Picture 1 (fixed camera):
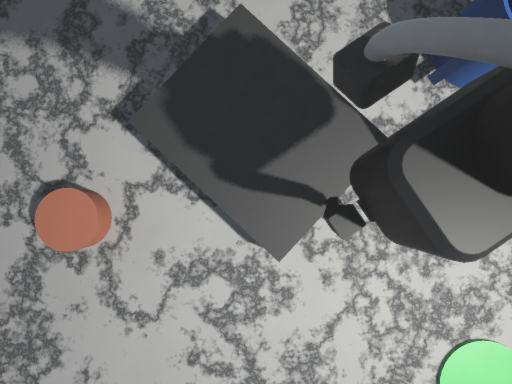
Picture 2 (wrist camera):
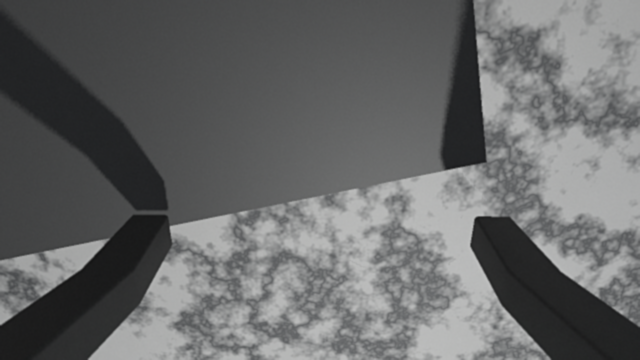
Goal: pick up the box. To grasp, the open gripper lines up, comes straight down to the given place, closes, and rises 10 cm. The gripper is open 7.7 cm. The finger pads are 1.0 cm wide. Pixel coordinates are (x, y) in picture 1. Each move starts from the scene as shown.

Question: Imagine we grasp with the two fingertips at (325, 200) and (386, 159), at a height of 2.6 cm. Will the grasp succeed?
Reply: No.

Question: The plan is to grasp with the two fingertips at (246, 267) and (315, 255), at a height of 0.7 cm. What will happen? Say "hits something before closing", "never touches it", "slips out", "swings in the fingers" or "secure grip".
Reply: never touches it
